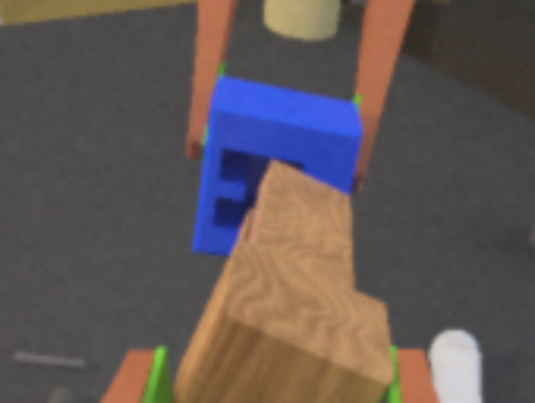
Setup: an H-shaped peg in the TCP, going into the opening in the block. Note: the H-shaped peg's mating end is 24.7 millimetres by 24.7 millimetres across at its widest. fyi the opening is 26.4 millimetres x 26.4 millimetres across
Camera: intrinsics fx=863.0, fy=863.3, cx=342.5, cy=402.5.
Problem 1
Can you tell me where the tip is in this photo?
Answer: [294, 212]

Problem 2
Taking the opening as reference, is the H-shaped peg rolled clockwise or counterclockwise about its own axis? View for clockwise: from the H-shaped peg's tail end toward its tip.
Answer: clockwise

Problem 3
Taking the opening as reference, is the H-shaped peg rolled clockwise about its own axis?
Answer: yes

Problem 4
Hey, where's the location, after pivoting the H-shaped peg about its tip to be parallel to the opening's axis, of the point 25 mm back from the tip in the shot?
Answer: [294, 245]

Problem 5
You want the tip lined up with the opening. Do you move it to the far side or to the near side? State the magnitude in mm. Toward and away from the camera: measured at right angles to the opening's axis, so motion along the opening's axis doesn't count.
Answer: far side, 4.1 mm

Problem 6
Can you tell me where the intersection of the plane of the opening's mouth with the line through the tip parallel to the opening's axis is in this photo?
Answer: [293, 185]

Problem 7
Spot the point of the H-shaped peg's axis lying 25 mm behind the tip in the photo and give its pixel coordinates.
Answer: [290, 244]

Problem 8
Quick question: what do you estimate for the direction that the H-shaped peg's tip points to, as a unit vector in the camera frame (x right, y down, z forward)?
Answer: [-0.01, -0.54, 0.84]

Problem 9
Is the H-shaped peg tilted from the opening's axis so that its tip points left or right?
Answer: right

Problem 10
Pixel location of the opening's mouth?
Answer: [257, 195]

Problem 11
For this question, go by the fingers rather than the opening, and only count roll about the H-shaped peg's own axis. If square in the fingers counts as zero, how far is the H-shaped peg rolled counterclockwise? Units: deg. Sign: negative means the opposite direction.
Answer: -27

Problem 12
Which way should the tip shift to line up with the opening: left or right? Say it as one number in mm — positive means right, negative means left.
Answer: -11.6

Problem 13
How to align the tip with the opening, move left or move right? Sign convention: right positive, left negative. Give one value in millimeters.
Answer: -11.6
